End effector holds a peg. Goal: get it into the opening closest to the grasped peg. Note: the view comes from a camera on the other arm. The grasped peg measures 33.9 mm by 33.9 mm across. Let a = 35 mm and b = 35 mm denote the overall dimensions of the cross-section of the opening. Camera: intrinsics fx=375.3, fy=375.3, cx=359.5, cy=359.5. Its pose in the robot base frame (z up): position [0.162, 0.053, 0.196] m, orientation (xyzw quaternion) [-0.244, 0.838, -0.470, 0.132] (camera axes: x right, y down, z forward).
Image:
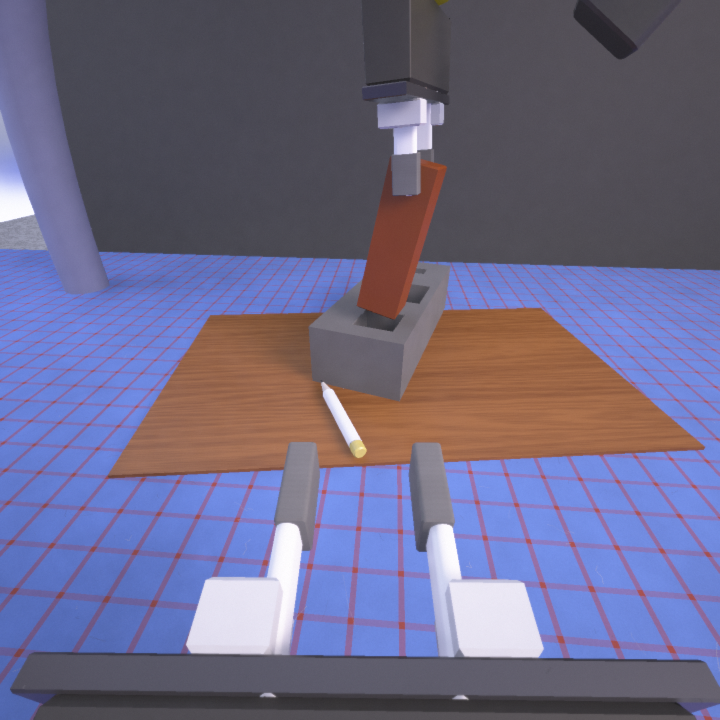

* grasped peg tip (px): (381, 306)
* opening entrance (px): (379, 319)
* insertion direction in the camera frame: [-0.01, 0.85, 0.52]
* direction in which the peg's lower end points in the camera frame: [-0.21, 0.81, 0.55]
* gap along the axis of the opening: 0.010 m
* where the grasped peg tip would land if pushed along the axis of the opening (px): (380, 317)
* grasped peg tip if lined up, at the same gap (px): (379, 308)
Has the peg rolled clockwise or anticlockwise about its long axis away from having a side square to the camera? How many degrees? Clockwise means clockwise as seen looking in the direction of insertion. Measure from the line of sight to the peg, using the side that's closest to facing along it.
12 degrees clockwise
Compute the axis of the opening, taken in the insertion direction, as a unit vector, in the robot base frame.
[0.00, 0.00, -1.00]
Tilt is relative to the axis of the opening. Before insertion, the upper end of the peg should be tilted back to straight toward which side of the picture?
Left
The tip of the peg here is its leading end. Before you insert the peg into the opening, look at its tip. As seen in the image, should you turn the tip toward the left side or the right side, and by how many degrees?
The right side, 12 degrees
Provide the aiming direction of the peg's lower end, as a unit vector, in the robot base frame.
[0.19, 0.07, -0.98]
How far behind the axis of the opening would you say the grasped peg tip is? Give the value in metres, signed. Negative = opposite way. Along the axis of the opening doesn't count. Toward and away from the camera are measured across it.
0.004
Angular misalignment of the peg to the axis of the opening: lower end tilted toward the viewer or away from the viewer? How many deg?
2 degrees away
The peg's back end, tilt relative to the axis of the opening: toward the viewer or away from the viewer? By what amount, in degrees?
2 degrees toward
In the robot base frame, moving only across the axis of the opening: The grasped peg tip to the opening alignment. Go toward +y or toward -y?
+y
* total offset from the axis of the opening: 0.005 m
